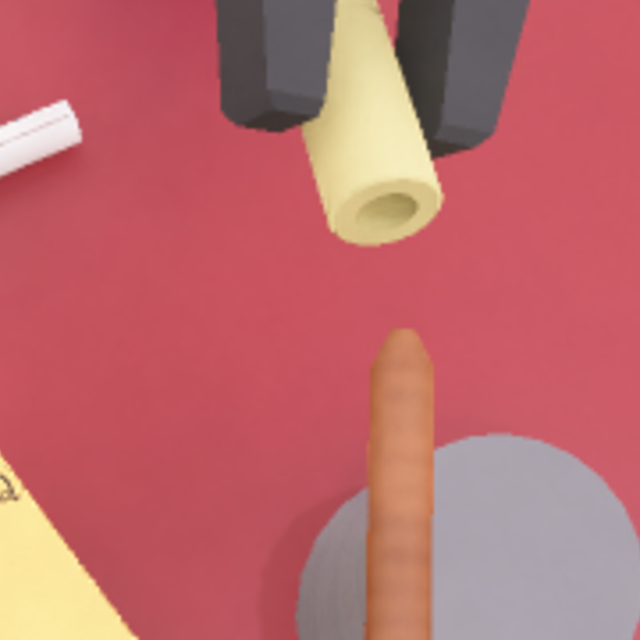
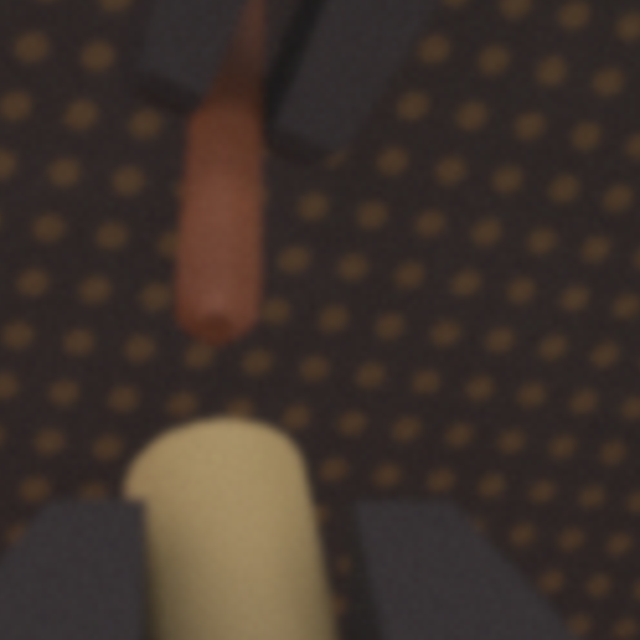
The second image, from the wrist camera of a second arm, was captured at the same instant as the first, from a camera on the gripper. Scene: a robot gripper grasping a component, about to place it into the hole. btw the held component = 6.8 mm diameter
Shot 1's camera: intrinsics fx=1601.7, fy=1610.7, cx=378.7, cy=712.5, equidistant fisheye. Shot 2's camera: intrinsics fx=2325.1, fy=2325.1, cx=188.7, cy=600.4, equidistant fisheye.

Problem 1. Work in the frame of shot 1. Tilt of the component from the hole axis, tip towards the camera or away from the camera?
Towards
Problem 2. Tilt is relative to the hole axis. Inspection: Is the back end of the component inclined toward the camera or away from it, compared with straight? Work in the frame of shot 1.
The back end is inclined 8.6° away from the camera.
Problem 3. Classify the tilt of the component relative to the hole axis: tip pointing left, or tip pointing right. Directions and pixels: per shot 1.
Right
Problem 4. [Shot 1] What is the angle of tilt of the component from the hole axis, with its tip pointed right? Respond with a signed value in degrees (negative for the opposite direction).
+16.5
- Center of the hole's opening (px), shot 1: [386, 212]
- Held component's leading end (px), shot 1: [402, 332]
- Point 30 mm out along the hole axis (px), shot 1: [457, 444]
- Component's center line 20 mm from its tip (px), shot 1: [400, 514]
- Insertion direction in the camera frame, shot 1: [-0.24, -0.93, 0.28]
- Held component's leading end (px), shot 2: [215, 329]
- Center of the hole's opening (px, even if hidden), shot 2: [214, 477]
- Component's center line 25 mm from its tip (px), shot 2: [222, 192]
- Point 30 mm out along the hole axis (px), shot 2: [165, 207]
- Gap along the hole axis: 16 mm
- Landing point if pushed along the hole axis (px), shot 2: [244, 479]
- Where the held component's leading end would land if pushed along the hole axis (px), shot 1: [367, 214]
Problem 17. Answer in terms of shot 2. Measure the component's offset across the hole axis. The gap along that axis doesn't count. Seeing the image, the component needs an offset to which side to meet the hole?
The left
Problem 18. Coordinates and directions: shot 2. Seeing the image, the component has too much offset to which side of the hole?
The right
